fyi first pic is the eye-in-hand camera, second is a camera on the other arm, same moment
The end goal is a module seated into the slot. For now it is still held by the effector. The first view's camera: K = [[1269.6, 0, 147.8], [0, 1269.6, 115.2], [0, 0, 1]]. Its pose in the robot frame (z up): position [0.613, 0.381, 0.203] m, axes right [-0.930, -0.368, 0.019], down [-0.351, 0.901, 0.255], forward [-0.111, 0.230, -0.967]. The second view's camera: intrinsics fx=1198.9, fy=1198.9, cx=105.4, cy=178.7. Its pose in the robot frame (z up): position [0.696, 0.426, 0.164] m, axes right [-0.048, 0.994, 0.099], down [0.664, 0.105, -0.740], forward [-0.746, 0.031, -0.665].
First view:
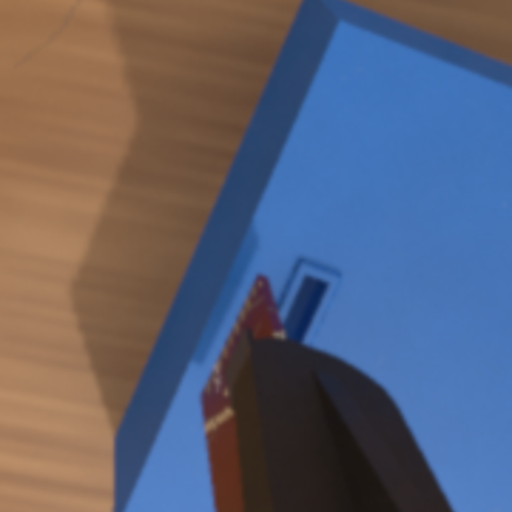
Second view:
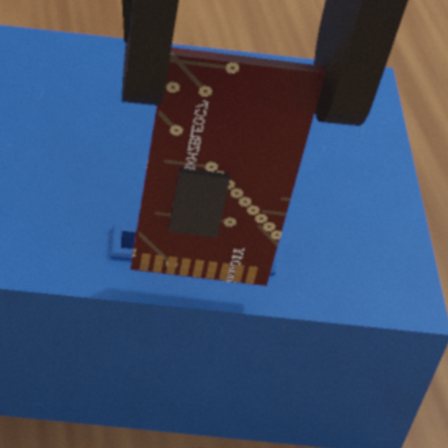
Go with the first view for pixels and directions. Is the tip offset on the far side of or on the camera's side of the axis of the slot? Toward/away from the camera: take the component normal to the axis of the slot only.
Camera's side

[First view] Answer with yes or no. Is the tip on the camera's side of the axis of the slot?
Yes

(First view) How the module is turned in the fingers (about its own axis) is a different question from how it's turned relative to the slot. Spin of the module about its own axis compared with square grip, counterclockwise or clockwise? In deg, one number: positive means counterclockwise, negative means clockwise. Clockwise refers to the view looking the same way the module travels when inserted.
-1

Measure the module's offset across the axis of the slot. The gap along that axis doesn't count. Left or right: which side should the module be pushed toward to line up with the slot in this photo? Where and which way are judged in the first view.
right

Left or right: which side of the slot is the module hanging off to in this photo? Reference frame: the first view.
left
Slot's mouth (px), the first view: [286, 346]
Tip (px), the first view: [233, 336]
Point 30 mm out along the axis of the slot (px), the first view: [316, 451]
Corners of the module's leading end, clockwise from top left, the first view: [257, 272], [268, 276], [209, 398], [199, 395]
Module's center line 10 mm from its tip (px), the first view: [239, 367]
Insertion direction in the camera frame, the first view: [-0.02, -0.26, 0.97]
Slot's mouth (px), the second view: [193, 246]
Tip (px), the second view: [198, 275]
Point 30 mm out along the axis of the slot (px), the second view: [225, 97]
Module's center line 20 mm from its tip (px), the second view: [220, 176]
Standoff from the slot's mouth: 2.5 mm
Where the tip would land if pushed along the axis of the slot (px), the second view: [196, 286]
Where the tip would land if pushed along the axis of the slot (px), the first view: [232, 329]

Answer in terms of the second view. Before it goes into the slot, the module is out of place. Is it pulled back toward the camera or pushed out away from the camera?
Pulled back

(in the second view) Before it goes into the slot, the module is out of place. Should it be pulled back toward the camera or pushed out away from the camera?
Pushed out
